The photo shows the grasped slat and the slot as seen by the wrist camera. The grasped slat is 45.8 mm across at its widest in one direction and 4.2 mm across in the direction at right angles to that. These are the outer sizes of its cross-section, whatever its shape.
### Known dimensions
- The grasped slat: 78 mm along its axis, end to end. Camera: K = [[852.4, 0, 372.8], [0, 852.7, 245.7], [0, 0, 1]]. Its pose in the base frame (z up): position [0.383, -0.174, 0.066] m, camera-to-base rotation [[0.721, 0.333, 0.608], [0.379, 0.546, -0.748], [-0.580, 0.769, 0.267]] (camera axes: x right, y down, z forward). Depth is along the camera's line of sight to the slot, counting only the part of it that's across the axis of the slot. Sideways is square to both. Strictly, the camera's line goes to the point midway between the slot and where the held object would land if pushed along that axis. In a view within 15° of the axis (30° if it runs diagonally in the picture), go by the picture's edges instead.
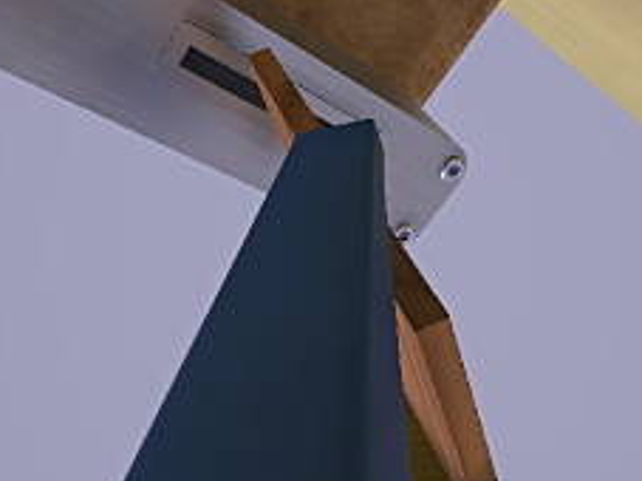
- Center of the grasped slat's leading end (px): (297, 154)
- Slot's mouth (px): (278, 107)
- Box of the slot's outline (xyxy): [178, 45, 364, 159]
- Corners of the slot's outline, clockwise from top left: (190, 45), (364, 143), (353, 159), (178, 65)
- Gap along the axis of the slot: 18 mm
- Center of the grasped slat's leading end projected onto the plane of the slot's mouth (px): (270, 113)

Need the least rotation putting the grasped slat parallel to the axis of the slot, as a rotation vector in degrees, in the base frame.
[-1, 0, -2]

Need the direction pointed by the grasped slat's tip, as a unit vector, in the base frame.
[0.03, -1.00, -0.02]

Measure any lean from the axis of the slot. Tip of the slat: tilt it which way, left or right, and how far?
2° to the left

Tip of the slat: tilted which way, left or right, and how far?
2° to the right

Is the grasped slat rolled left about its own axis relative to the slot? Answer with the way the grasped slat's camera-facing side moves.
No

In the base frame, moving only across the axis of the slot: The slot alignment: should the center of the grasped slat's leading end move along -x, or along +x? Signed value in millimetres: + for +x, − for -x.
1
